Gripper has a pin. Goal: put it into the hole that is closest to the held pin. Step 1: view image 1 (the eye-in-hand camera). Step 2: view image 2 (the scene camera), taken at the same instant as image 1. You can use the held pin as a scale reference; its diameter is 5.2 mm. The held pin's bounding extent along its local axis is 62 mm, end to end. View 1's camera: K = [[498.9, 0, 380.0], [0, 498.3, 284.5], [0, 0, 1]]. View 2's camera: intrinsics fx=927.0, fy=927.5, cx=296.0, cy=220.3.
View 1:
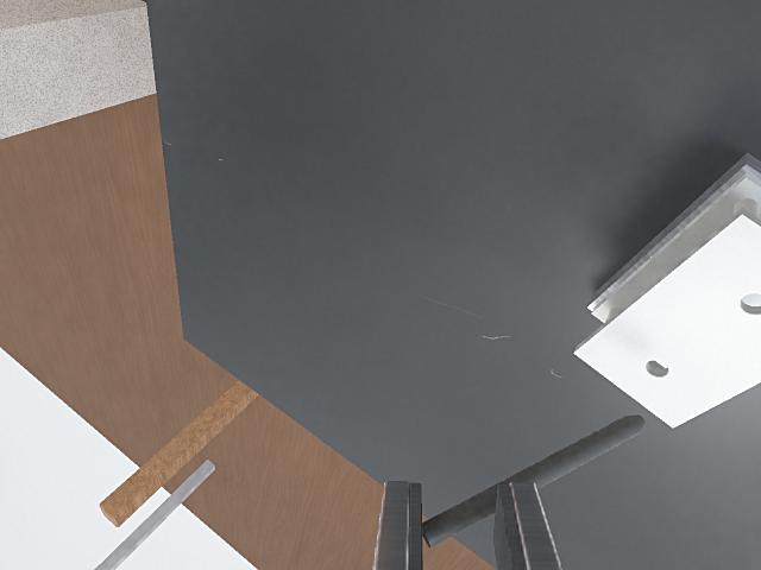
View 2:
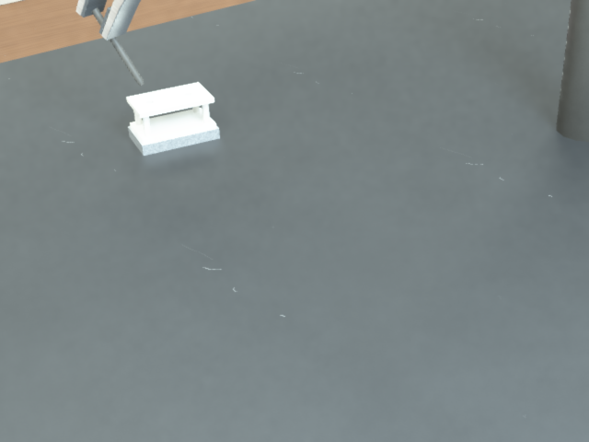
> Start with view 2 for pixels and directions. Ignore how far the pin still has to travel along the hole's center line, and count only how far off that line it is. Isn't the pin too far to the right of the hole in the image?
No
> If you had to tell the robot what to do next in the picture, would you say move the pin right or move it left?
I'd say move it right.
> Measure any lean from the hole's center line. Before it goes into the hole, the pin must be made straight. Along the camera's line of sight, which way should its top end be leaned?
Toward the camera
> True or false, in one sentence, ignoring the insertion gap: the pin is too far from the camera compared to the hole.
False, it is not too far from the camera.
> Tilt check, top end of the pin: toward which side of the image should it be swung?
Right
